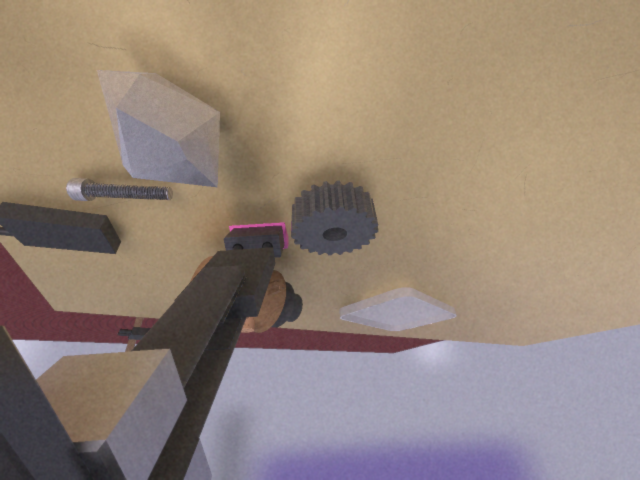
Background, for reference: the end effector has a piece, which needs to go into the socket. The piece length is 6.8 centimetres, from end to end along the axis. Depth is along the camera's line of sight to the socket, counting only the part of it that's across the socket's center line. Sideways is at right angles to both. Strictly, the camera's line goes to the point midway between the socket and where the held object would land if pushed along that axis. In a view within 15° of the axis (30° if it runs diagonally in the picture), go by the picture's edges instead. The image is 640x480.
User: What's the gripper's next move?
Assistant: It's lined up and straight, so guide it straight in.
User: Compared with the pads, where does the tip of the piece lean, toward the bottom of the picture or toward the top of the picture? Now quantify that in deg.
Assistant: 0.0°
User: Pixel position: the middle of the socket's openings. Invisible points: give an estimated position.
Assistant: x=252, y=247
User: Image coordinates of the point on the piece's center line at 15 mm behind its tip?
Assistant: x=247, y=257
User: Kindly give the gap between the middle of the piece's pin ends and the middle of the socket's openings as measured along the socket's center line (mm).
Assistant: 0
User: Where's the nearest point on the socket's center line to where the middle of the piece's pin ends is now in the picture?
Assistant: x=252, y=247
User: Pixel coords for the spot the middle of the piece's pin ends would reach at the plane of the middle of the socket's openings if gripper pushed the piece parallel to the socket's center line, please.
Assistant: x=252, y=247
